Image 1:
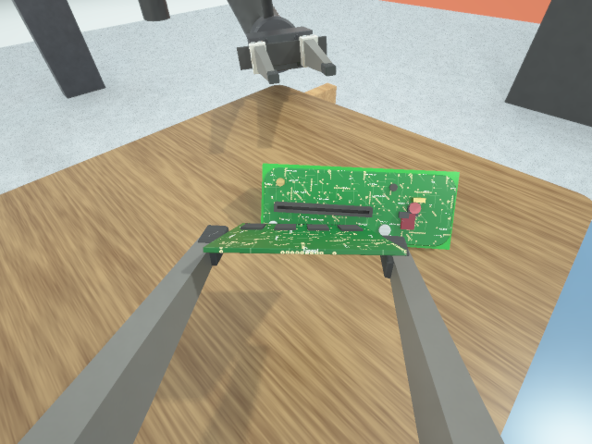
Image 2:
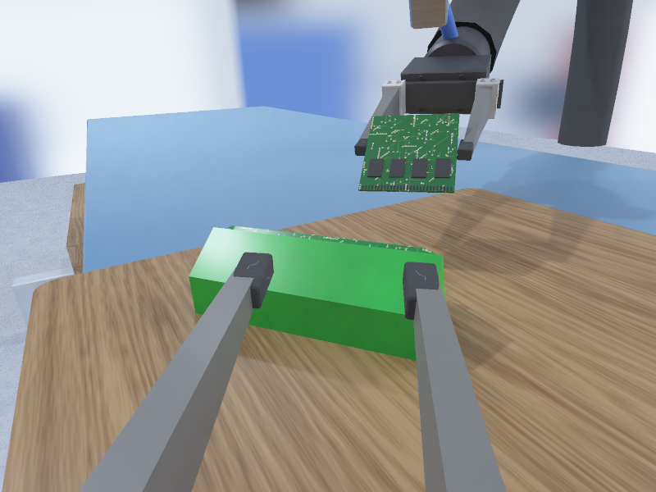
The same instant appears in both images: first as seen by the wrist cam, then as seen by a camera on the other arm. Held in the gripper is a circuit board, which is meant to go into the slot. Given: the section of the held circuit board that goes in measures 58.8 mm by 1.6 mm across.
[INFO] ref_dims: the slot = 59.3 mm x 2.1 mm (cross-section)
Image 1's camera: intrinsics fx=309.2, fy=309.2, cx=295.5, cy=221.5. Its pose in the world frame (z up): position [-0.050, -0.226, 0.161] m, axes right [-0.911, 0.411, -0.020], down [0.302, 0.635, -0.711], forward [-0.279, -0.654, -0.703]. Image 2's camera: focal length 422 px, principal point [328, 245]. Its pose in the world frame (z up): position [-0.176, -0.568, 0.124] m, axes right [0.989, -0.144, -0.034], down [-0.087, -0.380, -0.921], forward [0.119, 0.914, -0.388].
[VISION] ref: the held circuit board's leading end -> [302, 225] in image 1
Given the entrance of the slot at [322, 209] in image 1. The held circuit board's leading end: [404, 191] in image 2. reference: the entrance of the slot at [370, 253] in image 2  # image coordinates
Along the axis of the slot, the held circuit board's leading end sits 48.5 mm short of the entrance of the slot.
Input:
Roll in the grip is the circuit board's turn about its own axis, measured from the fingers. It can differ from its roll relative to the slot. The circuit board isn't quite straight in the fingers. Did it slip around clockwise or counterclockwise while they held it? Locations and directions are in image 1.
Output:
It slipped around counterclockwise, 1.9 degrees.
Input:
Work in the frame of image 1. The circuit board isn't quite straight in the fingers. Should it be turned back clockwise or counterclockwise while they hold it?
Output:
It should be turned back clockwise, 1.9 degrees.
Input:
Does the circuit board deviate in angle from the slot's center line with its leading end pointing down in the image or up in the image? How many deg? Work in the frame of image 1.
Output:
Down, 3.1°
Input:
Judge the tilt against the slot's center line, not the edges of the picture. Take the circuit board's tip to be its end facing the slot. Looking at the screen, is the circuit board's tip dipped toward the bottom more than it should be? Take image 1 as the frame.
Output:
Yes
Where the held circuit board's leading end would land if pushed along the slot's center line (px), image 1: [307, 212]
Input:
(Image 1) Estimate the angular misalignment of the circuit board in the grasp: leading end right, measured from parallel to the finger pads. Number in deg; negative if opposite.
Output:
-5.1
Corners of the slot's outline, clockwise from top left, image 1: [277, 205], [368, 210], [368, 214], [277, 208]
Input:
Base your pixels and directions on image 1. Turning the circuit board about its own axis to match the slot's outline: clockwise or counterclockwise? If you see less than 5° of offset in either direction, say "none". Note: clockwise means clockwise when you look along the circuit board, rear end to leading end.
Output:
none
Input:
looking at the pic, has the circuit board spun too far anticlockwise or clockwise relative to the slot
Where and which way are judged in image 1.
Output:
anticlockwise
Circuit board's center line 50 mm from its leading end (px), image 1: [303, 243]
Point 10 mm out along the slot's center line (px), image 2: [374, 239]
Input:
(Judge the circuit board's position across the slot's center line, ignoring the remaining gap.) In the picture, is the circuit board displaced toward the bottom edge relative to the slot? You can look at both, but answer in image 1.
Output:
Yes
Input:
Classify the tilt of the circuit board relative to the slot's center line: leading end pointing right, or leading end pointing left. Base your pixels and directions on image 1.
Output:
Left
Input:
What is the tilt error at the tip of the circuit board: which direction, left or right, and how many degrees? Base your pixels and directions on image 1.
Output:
Left, 5.2°
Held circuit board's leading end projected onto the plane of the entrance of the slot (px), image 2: [387, 258]
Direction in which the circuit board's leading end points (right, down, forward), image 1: [0.01, -0.11, 0.99]
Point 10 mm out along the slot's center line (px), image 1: [322, 211]
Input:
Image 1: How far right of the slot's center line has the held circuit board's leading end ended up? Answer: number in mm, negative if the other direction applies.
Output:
-9.4
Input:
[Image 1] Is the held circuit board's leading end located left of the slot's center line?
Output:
Yes
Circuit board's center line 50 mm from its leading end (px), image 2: [412, 130]
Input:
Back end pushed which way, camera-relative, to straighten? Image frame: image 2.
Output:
Away from the camera.
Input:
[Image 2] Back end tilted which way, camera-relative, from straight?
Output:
Toward the camera.
